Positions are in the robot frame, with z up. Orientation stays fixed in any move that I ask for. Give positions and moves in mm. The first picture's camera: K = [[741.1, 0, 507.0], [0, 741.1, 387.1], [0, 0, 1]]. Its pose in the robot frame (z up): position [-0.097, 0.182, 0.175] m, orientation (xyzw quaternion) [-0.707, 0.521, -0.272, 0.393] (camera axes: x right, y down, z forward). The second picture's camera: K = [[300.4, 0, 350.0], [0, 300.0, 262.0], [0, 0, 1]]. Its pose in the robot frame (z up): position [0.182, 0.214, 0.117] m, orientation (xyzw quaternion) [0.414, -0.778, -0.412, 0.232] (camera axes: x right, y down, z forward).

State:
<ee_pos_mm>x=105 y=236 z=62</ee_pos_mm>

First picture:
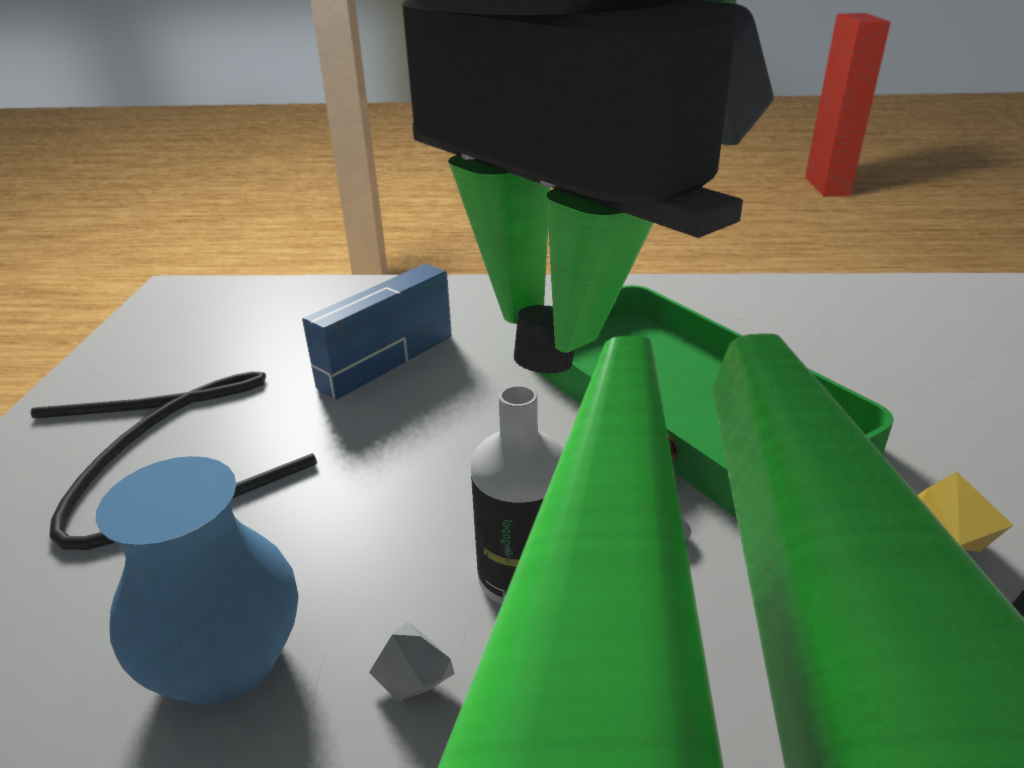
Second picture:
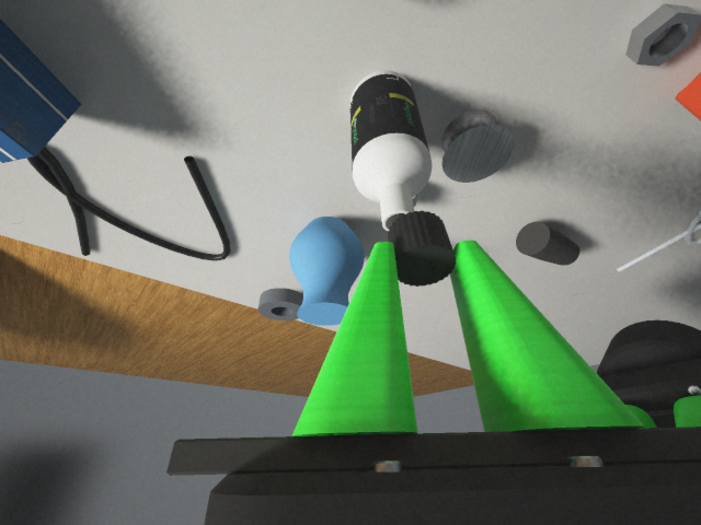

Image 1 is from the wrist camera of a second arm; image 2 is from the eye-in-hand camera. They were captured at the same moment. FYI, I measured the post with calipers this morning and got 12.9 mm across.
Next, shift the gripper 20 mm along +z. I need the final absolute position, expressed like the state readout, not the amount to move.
x=105 y=236 z=82
